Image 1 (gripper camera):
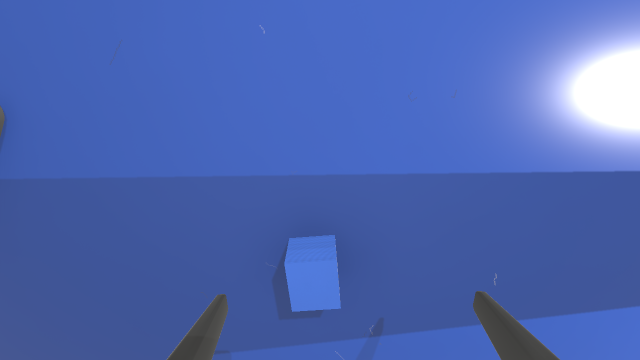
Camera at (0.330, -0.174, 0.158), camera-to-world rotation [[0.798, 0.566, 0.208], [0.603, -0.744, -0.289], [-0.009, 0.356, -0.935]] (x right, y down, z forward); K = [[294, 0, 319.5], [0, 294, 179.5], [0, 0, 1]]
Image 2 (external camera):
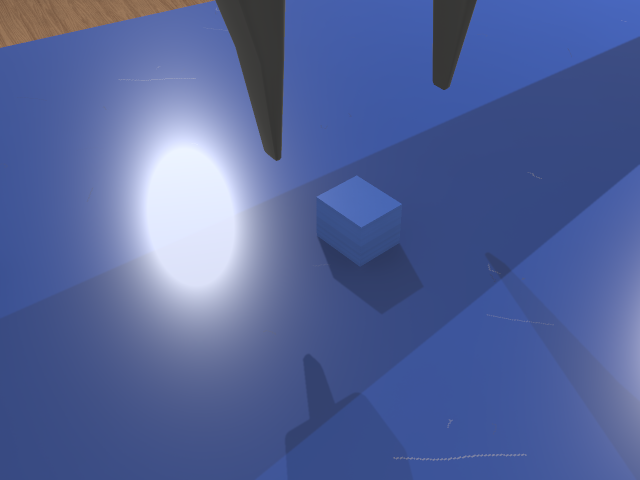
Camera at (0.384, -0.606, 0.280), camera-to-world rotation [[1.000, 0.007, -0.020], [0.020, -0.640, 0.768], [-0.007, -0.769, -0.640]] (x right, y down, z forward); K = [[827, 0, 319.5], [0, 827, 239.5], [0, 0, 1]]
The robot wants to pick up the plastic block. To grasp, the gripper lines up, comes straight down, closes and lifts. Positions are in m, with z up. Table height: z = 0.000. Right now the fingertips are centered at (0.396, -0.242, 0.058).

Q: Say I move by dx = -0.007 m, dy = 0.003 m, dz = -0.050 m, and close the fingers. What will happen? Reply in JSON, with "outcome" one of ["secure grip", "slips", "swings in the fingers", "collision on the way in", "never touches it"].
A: {"outcome": "never touches it"}

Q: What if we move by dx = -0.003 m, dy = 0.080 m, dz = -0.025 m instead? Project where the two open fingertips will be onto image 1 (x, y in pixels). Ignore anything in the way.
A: (332, 142) and (581, 137)

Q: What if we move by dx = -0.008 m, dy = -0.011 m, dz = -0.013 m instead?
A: (209, 288) and (432, 285)

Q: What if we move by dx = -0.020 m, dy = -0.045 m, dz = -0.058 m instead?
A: (191, 264) and (356, 261)
